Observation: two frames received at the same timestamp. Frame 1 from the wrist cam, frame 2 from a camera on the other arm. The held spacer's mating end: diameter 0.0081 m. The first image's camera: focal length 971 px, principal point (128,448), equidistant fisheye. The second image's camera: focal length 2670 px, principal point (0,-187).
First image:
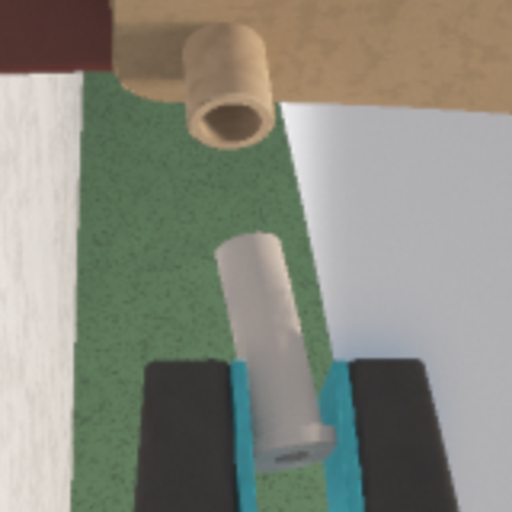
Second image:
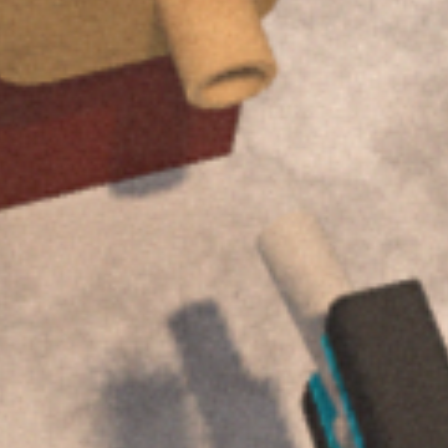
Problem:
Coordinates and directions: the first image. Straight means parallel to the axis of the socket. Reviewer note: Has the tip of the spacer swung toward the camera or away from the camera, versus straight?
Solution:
The tip has swung 6° toward the camera.
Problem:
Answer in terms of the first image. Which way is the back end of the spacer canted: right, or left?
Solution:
It's canted right.
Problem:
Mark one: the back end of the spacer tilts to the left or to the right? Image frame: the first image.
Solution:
right
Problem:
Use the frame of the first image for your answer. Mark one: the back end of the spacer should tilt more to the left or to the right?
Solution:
left
